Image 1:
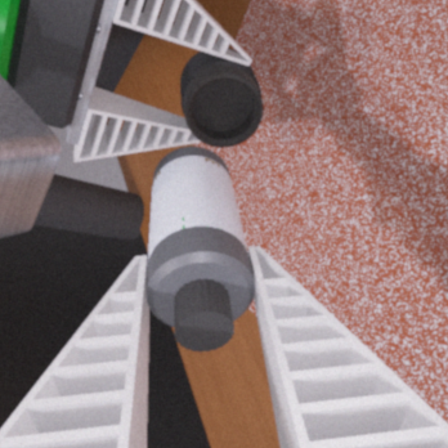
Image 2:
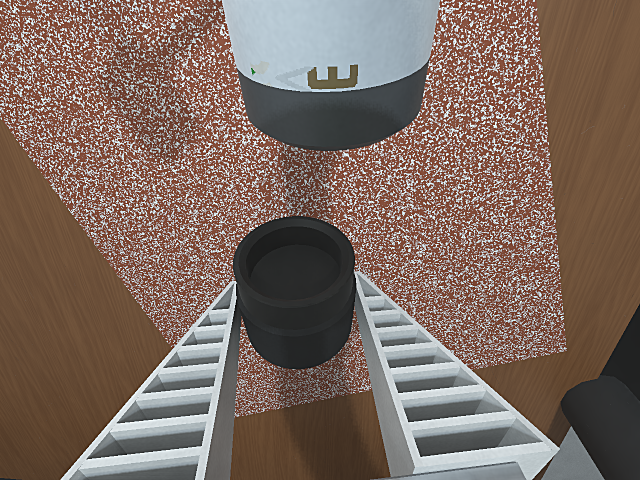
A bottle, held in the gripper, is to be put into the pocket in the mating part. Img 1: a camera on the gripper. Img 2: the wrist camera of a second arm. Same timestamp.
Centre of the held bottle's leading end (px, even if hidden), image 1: [191, 178]
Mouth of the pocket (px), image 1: [224, 113]
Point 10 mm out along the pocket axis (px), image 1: [226, 121]
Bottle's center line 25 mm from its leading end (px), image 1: [194, 212]
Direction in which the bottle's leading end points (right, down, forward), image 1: [-0.11, -0.55, 0.83]
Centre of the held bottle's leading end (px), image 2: [332, 110]
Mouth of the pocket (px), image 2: [294, 255]
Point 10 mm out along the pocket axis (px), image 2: [292, 234]
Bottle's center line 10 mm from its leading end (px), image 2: [331, 52]
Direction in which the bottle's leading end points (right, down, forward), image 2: [0.05, 0.68, 0.73]
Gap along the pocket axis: 58.1 mm
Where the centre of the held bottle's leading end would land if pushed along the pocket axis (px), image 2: [328, 293]
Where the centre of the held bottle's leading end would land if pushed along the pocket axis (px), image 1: [187, 117]
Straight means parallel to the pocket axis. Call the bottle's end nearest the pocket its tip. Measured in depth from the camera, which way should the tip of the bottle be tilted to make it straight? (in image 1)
Toward the camera
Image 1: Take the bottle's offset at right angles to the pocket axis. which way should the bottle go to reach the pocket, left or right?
right
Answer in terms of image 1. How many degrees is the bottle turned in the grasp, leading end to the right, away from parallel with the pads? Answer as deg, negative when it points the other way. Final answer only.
0
